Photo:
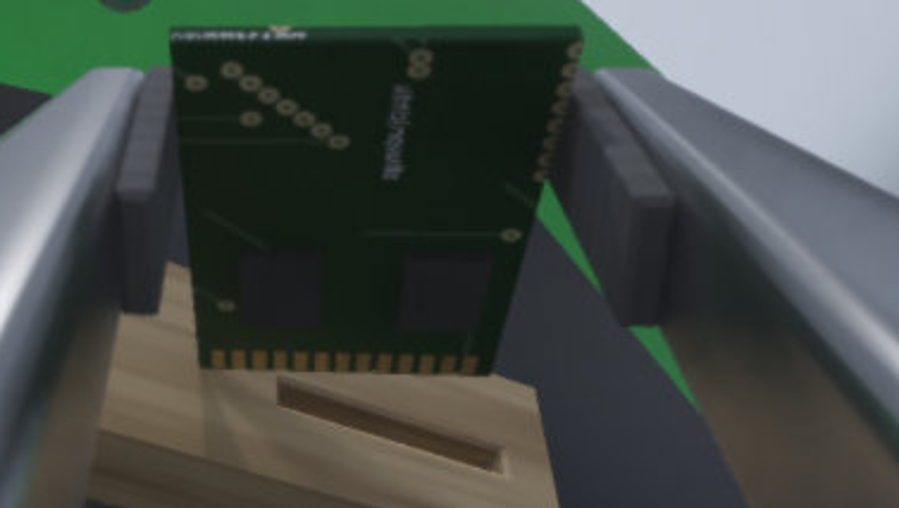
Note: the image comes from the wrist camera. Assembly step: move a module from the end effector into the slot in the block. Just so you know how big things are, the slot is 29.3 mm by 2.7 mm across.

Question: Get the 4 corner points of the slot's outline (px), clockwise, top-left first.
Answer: [280, 379], [502, 450], [506, 474], [281, 403]
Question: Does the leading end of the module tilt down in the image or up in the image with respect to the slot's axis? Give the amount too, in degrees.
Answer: 20° down
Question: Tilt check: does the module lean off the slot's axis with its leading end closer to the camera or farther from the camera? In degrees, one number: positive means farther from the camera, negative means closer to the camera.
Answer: 26
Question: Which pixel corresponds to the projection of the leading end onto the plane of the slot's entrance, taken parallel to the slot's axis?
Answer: [298, 397]
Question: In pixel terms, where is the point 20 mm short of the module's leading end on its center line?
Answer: [352, 251]
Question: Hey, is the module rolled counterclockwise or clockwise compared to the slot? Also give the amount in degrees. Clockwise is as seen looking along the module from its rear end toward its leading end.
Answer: 1° clockwise
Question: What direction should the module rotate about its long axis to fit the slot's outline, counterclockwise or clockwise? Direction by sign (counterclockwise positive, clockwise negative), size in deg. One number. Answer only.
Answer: 1
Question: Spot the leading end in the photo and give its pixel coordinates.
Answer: [342, 366]
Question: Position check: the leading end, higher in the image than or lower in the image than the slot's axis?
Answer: higher
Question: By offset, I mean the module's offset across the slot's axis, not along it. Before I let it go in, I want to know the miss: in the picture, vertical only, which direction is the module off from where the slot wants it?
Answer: Up
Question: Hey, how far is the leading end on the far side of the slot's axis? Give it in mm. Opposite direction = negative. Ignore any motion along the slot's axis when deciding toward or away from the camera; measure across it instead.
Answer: -10
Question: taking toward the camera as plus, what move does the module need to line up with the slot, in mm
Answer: -10 mm
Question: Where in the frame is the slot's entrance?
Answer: [397, 428]
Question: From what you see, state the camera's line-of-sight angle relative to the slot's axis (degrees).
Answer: 46
